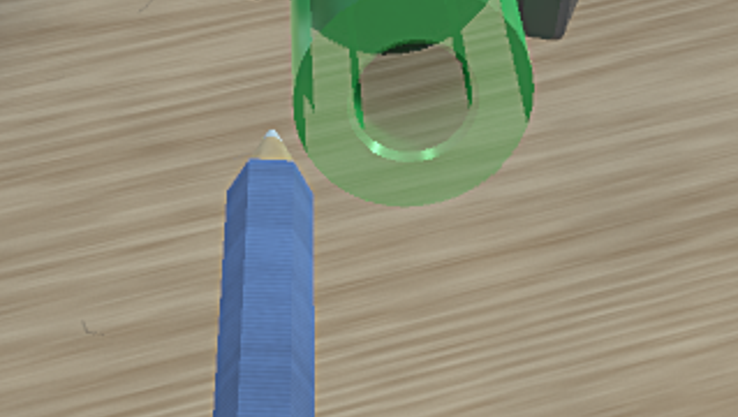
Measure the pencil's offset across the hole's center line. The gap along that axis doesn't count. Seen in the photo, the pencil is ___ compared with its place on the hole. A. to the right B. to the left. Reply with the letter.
B

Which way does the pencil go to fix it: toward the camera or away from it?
Toward the camera, 1.9 mm.
